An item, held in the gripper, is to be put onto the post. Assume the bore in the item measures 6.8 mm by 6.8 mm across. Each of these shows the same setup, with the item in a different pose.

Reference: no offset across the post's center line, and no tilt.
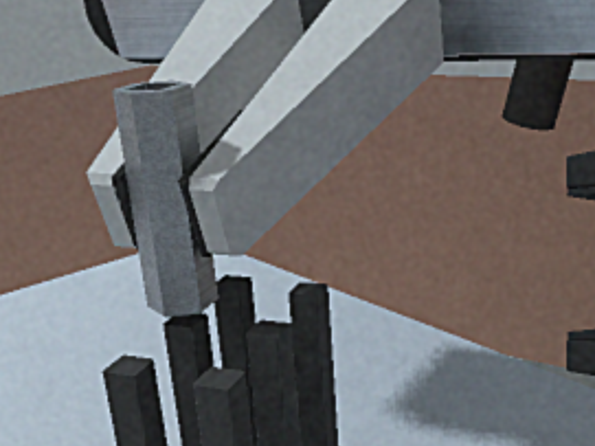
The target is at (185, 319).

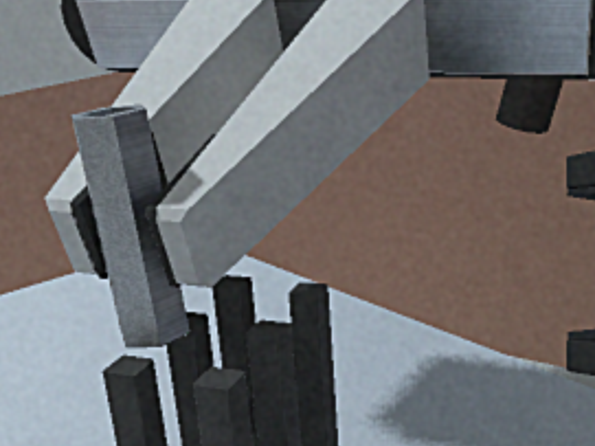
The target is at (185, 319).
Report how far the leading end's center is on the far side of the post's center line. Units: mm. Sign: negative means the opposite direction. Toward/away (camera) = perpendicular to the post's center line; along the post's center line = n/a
-6.1
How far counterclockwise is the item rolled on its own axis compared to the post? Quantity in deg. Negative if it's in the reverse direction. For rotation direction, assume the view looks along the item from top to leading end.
-19
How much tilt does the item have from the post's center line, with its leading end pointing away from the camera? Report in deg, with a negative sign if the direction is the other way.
-2
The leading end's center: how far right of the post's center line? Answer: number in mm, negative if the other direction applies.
-5.7
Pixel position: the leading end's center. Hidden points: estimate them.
(155, 334)
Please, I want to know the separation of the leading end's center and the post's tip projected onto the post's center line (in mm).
0.5 mm

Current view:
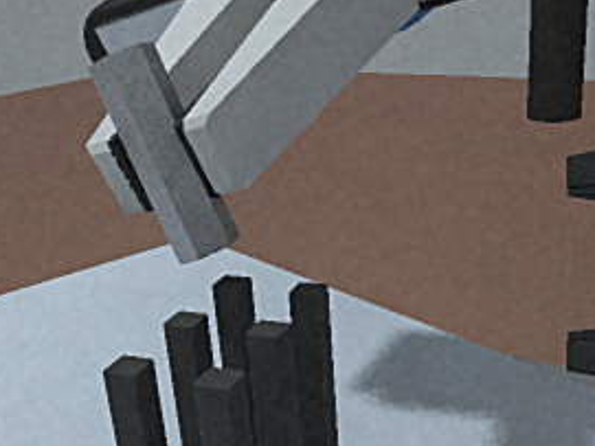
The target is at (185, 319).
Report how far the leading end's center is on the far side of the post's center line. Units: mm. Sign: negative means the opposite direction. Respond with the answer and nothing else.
+9.6
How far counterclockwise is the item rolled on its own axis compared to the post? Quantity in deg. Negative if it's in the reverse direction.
+11
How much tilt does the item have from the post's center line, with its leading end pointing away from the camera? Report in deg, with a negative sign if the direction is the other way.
-13
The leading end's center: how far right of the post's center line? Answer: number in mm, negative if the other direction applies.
+6.4
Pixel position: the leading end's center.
(210, 251)
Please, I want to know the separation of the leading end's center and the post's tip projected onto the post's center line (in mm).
9.4 mm

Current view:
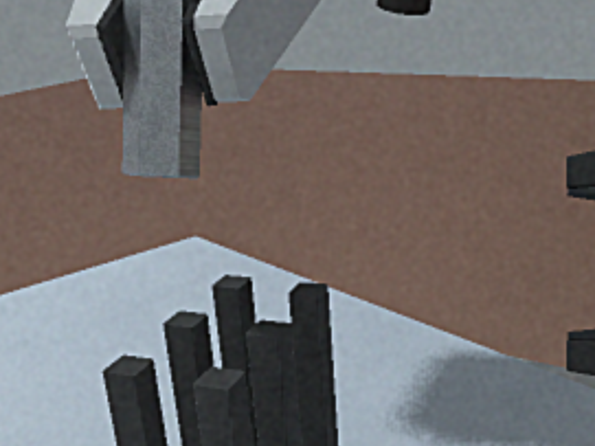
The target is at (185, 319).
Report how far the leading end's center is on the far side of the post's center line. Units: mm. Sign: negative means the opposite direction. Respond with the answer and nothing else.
-1.3
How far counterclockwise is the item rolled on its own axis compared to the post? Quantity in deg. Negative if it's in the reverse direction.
-2
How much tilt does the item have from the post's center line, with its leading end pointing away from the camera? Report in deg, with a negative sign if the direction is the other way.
-13
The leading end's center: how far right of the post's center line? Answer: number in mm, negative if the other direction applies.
-0.7
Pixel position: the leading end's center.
(161, 176)
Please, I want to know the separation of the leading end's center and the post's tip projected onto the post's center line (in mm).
27.7 mm

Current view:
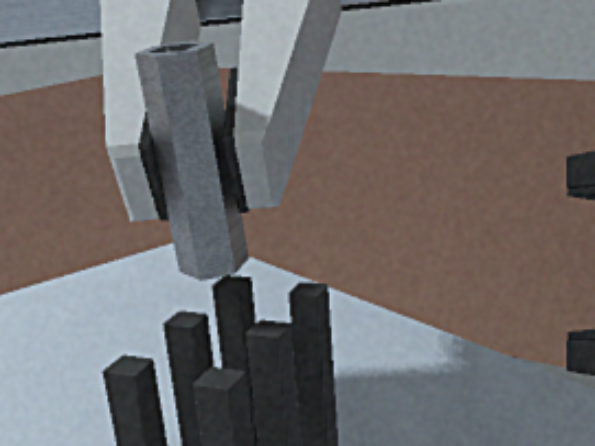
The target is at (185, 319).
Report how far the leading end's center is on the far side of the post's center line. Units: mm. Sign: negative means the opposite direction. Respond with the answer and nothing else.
+1.9
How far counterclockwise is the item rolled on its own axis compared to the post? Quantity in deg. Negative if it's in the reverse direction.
+4
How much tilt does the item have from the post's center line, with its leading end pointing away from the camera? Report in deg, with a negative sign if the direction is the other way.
+3
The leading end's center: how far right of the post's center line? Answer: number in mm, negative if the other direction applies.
+6.6
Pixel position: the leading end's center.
(214, 266)
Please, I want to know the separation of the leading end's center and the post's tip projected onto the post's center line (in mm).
9.0 mm

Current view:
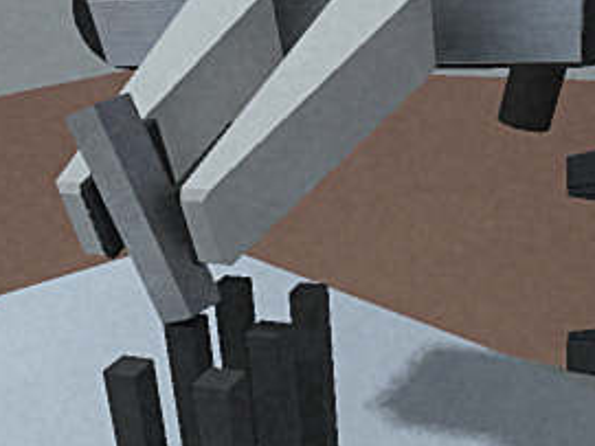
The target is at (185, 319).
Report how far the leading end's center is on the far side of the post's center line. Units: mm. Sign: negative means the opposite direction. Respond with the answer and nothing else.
-1.0
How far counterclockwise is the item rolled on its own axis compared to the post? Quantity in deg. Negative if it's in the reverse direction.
+32
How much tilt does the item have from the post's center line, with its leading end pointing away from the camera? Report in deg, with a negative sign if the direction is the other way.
-11
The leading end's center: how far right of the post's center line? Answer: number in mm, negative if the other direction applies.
+1.5
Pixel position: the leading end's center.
(192, 309)
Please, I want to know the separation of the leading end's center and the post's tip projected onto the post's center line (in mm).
2.2 mm

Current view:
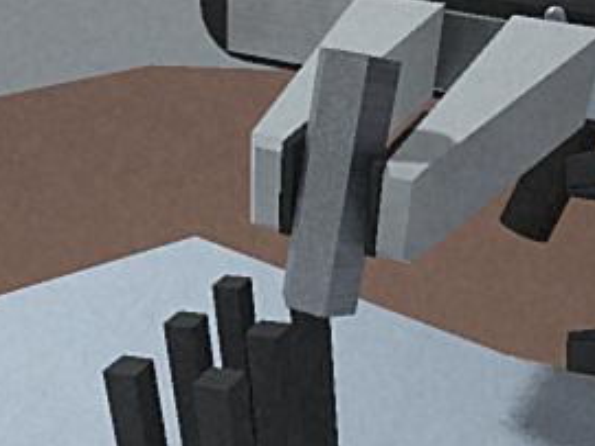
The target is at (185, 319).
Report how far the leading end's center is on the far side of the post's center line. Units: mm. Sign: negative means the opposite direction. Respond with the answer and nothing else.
-21.3
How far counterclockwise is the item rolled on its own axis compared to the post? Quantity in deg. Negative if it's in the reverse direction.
-31
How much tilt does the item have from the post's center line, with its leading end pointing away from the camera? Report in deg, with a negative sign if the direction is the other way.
-4
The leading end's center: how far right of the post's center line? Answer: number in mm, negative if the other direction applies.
+23.0
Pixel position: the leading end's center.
(318, 304)
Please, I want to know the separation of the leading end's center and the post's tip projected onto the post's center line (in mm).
9.3 mm

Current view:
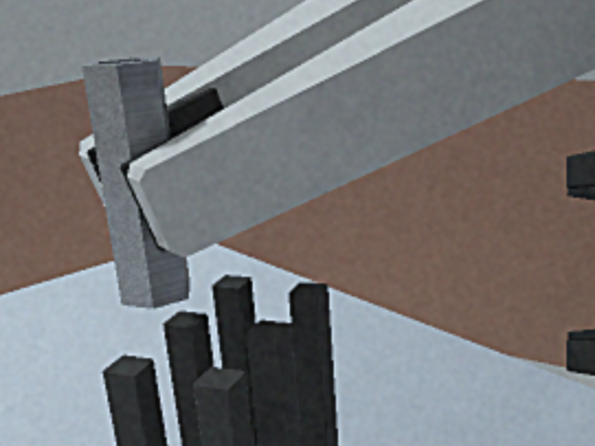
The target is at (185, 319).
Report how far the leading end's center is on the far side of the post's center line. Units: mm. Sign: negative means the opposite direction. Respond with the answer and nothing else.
-7.0
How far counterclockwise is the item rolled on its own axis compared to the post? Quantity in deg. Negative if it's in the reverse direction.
-33
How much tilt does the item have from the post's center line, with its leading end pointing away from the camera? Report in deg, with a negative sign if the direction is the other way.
-2
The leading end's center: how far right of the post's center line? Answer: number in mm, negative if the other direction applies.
-4.4
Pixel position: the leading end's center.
(157, 296)
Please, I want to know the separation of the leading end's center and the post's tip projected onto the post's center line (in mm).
8.2 mm
